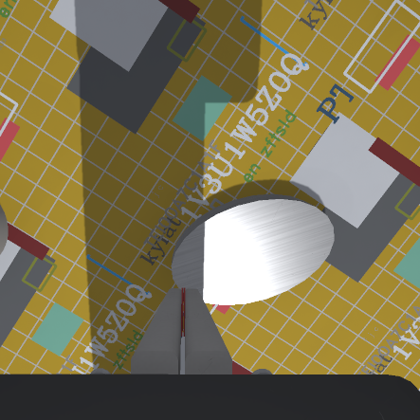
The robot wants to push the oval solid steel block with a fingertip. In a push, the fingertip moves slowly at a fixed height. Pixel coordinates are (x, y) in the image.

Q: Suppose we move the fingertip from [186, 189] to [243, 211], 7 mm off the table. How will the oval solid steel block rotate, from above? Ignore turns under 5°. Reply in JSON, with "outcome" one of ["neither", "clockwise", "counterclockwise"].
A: {"outcome": "clockwise"}
